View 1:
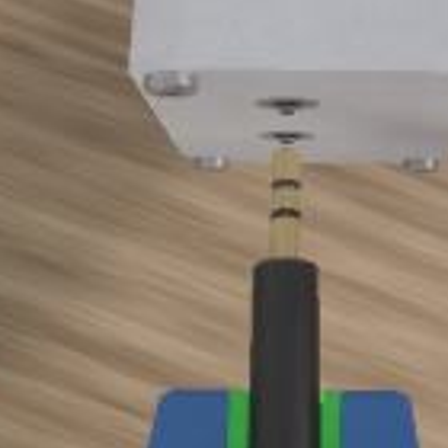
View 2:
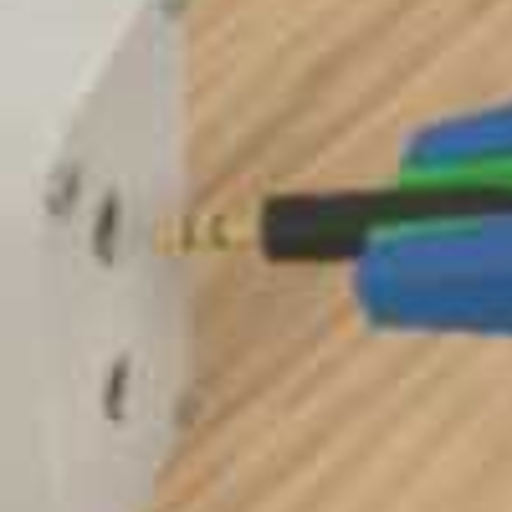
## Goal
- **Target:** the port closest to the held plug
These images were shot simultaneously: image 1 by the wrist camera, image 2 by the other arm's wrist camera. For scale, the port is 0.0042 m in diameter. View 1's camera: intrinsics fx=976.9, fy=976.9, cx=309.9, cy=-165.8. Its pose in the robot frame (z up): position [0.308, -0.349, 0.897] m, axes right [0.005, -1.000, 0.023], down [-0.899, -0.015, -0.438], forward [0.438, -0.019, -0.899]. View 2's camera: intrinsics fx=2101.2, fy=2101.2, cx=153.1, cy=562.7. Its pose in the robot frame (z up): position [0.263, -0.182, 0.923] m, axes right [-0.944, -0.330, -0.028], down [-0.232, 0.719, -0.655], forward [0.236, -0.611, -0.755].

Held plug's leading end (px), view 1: [286, 151]
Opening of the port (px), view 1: [287, 103]
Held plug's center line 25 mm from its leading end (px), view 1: [284, 377]
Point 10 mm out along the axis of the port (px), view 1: [286, 188]
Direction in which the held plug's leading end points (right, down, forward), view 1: [-0.01, -0.74, 0.68]
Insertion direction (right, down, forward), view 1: [0.01, -0.90, 0.44]
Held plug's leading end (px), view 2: [155, 234]
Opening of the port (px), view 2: [106, 223]
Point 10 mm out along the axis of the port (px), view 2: [192, 241]
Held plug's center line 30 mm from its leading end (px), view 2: [416, 223]
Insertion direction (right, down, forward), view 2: [-0.94, -0.23, 0.24]
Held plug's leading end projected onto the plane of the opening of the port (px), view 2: [106, 224]
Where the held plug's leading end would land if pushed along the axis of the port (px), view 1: [287, 103]
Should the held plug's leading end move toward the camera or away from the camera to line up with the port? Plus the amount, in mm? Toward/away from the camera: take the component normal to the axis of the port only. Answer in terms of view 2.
Toward, 0.1 mm
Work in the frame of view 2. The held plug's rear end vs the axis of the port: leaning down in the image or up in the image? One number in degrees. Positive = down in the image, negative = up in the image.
-12
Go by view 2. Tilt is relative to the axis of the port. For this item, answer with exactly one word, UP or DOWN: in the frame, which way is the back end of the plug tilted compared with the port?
UP
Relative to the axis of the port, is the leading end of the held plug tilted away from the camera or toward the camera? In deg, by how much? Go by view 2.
Away, 11°
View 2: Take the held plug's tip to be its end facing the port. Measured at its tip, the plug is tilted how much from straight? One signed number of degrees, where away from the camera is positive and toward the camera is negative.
+11°
